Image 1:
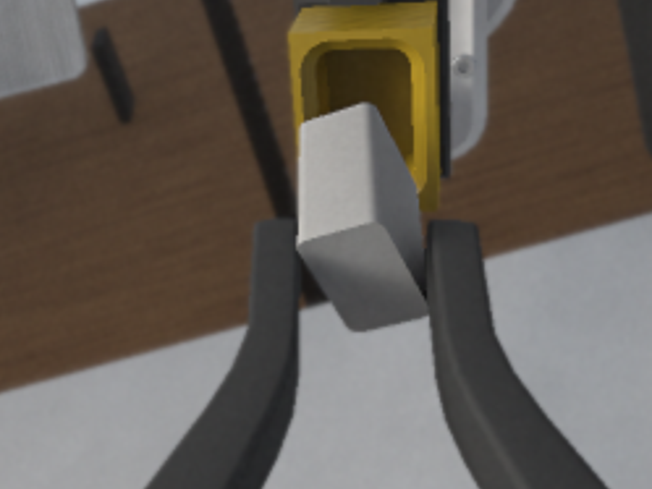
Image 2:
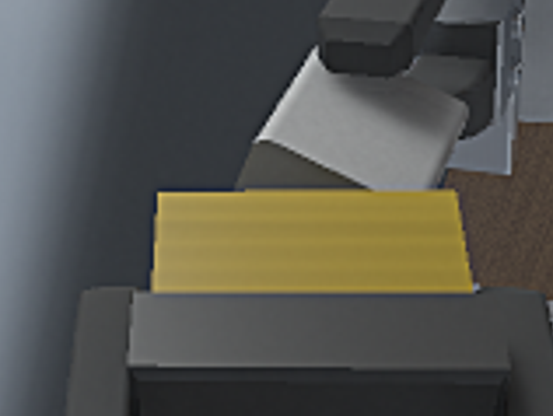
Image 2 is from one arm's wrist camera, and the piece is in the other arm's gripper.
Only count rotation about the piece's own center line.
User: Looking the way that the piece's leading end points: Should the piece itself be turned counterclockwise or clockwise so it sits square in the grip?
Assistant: Clockwise
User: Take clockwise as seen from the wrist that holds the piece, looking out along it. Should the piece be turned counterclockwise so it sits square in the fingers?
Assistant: No
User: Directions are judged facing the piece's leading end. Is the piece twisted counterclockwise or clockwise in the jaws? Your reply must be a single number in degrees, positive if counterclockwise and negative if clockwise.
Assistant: -23
